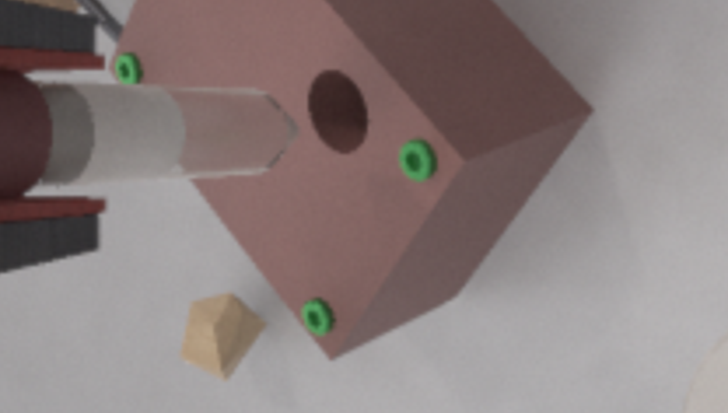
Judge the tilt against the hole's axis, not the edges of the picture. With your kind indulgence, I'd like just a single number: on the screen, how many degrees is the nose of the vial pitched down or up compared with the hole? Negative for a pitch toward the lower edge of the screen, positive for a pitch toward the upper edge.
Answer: -9°
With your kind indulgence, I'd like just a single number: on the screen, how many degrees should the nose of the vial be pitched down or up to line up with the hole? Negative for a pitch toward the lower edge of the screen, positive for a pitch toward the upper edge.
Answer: +9°
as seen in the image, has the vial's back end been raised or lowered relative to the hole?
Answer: it's been raised.
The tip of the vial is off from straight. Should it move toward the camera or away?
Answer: toward
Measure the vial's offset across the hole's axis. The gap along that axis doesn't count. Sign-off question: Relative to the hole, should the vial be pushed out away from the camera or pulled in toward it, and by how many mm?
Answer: Out away from the camera, 2.9 mm
